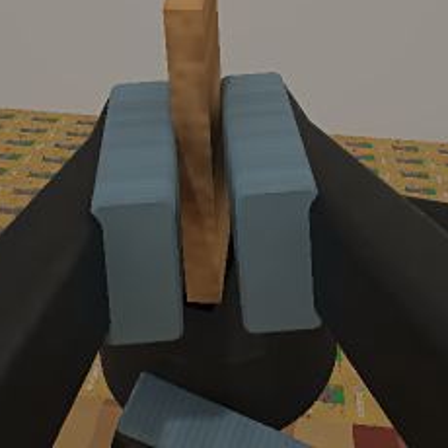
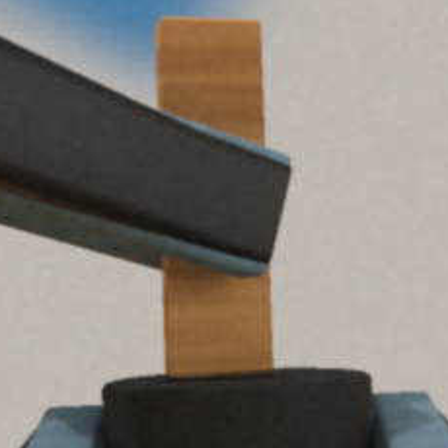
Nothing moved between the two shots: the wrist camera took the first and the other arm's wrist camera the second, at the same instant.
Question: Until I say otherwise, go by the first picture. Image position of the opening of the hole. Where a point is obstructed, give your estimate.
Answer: [210, 269]
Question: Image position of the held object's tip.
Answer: [209, 266]
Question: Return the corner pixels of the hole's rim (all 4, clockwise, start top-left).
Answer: [210, 229], [244, 237], [211, 313], [175, 304]
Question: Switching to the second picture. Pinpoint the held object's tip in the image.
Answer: [219, 374]
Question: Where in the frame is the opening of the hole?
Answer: [219, 378]
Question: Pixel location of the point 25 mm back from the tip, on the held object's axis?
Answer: [213, 214]
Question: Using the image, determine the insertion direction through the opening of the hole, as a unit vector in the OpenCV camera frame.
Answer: [0.04, 1.00, -0.07]
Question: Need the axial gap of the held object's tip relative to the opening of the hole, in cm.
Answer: 0.1
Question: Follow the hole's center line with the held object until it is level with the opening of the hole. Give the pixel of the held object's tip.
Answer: [219, 378]
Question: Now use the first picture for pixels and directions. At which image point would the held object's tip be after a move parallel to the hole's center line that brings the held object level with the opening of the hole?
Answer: [209, 269]
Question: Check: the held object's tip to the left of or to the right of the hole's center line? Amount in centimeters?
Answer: 0.0 cm
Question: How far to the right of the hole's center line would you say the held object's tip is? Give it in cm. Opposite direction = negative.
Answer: 0.0
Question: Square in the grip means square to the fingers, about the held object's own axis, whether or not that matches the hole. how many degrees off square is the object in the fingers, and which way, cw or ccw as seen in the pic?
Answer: 9° cw
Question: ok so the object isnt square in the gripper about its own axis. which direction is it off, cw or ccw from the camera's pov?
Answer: cw
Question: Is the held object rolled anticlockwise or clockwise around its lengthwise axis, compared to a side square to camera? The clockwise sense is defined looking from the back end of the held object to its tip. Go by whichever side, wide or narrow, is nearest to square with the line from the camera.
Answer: Clockwise
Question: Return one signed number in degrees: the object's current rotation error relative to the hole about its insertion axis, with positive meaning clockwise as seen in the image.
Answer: -13
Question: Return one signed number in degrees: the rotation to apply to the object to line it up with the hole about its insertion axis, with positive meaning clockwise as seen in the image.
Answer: 13
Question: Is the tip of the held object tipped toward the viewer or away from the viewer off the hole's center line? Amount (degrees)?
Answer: 0°
